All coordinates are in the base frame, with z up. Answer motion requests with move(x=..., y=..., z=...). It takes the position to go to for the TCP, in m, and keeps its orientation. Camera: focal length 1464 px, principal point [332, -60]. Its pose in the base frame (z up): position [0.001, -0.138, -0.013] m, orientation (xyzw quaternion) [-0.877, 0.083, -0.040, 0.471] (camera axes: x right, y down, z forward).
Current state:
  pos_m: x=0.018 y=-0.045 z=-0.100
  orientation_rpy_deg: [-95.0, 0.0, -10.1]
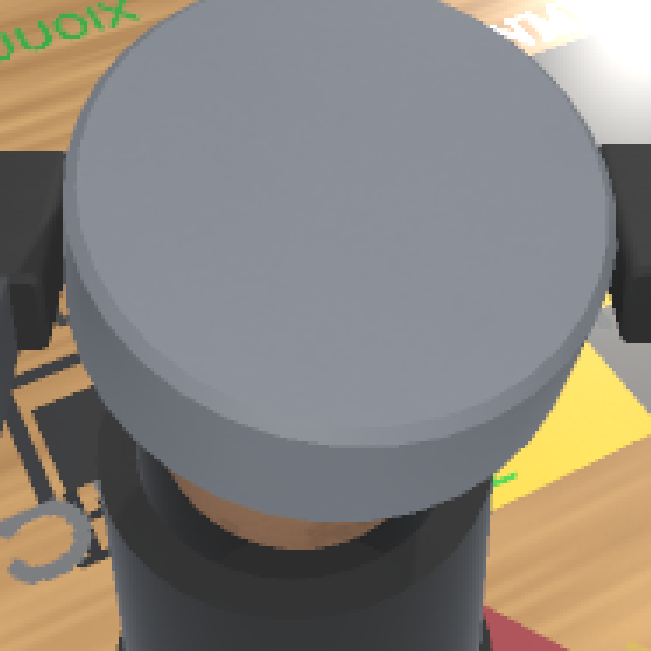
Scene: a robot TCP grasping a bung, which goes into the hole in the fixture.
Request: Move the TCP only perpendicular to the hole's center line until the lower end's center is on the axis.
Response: move(x=0.018, y=-0.045, z=-0.100)
